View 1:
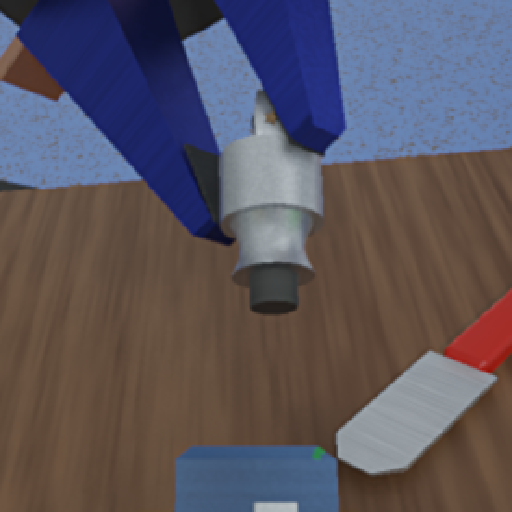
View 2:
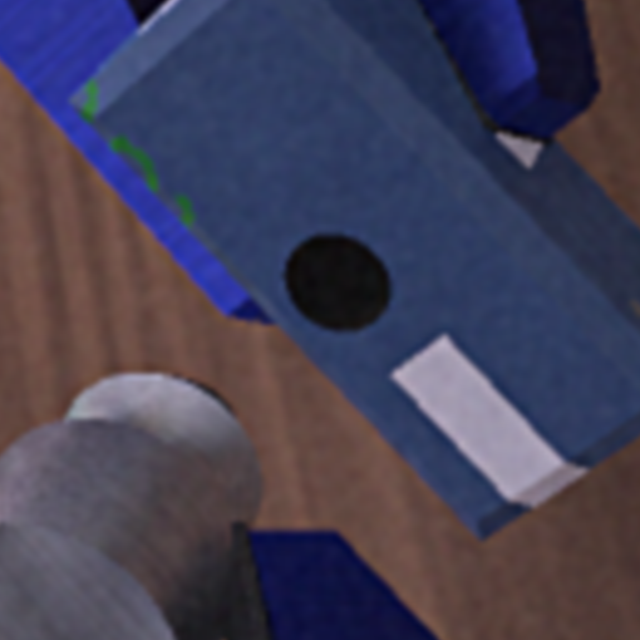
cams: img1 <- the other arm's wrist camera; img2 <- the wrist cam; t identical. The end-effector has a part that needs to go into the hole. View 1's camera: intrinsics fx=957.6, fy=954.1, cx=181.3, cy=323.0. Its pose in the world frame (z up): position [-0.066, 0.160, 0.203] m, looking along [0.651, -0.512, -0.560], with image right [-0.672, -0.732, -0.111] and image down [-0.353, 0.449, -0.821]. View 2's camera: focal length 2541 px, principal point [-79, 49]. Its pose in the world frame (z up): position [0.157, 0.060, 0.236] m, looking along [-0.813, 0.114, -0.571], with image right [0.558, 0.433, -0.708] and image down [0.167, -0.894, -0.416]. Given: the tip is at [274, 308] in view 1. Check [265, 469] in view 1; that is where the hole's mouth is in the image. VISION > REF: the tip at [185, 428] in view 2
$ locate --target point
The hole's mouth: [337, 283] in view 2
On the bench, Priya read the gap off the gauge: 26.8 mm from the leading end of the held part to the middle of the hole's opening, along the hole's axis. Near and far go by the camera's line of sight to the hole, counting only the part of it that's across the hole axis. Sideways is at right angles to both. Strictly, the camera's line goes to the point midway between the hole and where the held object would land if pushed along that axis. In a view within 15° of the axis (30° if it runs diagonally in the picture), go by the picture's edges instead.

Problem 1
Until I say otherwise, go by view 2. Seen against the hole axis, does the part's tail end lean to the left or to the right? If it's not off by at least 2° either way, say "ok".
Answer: ok
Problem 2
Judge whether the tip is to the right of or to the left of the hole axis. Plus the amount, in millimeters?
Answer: Left, 3.8 mm
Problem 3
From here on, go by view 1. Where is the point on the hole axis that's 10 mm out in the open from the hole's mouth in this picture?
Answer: [264, 409]
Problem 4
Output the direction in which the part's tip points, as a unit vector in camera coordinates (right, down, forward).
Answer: [0.00, 0.96, -0.30]
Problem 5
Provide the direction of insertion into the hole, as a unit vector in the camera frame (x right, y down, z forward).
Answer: [0.00, 0.96, -0.30]
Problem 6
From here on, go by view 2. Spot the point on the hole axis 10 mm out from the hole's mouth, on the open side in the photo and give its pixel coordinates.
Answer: [302, 341]
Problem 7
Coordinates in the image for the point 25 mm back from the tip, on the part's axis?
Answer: [58, 626]
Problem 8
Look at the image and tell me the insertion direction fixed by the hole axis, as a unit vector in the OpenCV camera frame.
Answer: [0.39, -0.35, 0.85]
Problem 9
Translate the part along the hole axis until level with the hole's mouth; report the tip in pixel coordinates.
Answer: [290, 264]
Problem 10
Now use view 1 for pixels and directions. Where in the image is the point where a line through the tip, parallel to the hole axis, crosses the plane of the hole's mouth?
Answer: [278, 466]
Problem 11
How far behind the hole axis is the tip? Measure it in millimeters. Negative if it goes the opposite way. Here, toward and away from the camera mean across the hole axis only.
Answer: -3.2
